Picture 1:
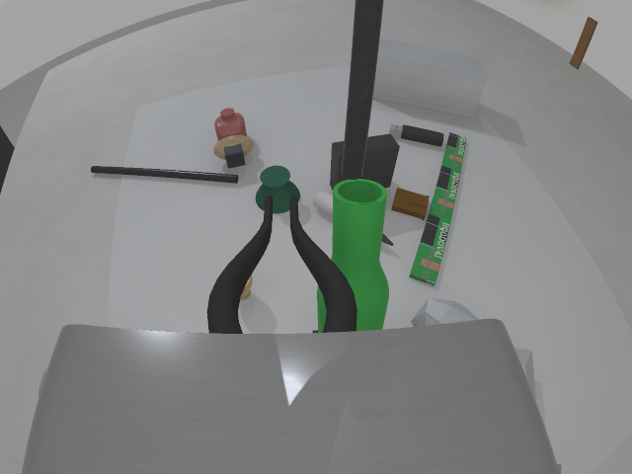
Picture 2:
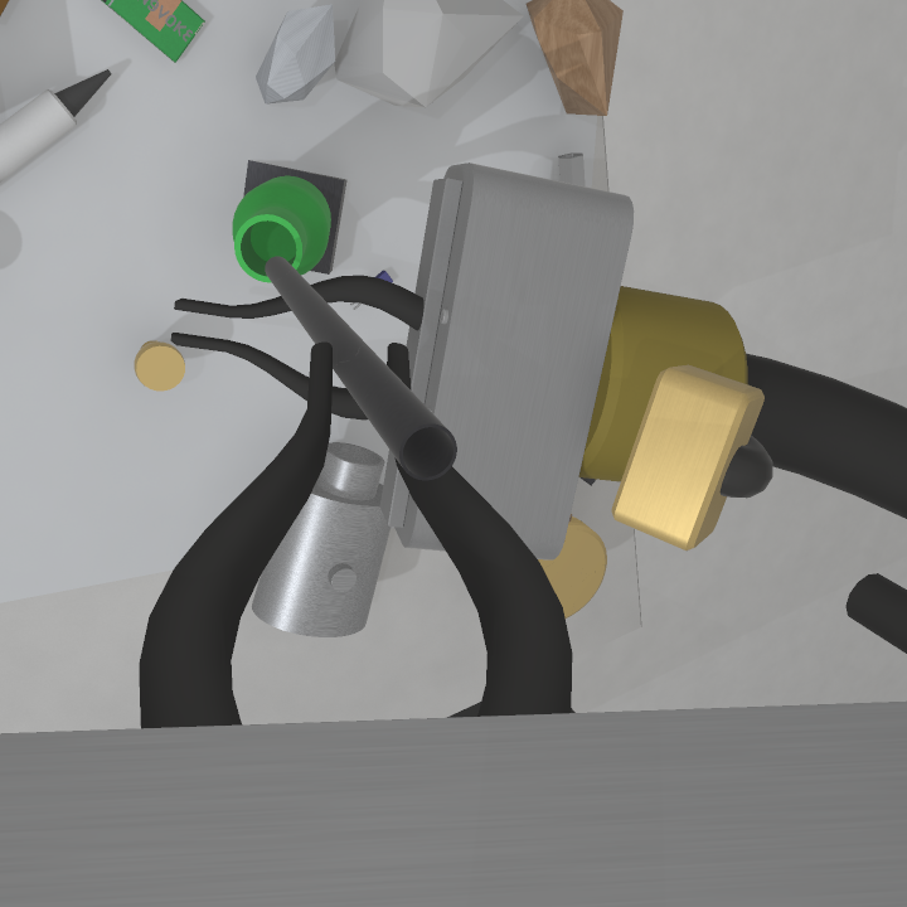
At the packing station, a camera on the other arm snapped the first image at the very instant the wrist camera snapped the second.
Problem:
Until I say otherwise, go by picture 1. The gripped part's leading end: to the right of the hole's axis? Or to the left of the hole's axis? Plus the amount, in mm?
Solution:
Left, 3.3 mm

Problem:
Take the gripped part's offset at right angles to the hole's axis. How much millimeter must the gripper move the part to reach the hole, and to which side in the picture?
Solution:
3.3 mm to the right

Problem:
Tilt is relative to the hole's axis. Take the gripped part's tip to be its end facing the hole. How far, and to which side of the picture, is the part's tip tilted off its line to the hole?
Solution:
4° to the left

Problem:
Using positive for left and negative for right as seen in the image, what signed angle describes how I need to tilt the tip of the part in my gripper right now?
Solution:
-4°

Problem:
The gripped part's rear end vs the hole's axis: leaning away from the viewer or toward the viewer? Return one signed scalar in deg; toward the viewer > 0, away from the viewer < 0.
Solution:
10

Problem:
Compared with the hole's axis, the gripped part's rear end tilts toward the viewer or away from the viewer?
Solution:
Toward

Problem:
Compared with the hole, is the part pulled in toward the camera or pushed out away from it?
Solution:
Pulled in

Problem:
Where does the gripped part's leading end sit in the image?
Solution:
(351, 173)

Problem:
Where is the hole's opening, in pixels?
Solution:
(360, 191)

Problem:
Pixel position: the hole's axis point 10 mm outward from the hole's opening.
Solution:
(361, 167)

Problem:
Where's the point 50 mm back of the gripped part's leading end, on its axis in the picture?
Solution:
(366, 29)

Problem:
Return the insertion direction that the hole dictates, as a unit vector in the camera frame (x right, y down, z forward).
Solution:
[0.02, 0.80, 0.60]

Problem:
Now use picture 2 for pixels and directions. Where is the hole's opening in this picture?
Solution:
(268, 248)

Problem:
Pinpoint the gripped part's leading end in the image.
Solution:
(277, 269)

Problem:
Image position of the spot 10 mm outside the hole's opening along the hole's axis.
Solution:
(265, 252)

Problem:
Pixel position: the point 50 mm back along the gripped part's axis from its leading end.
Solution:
(300, 296)

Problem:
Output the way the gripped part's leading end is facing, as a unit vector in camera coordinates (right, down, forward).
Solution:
[-0.29, -0.32, 0.90]

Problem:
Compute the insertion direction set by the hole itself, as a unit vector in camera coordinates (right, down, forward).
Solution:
[-0.11, -0.33, 0.94]

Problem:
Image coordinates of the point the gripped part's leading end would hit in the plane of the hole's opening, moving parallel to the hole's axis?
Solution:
(279, 264)

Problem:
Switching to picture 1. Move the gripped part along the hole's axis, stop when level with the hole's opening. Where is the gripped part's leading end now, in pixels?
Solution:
(351, 196)
